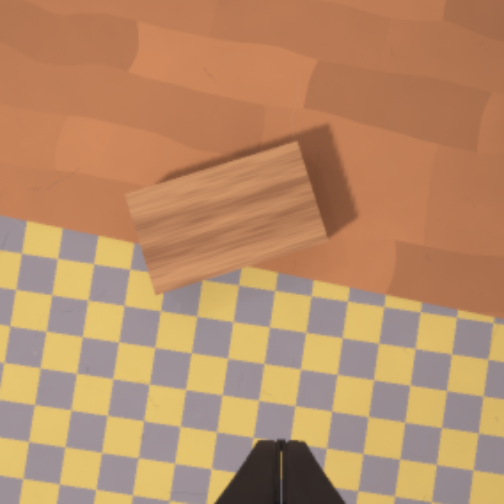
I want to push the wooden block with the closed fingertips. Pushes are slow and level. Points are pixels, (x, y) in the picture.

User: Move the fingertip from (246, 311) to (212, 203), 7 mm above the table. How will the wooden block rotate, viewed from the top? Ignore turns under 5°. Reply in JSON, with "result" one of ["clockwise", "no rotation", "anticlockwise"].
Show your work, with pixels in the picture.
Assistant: In the picture, it goes mostly up.
The center of mass is at (229, 219).
The push's line passes left of the center of mass.
Pushing up, left of the center of mass, turns it clockwise.
Answer: {"result": "clockwise"}
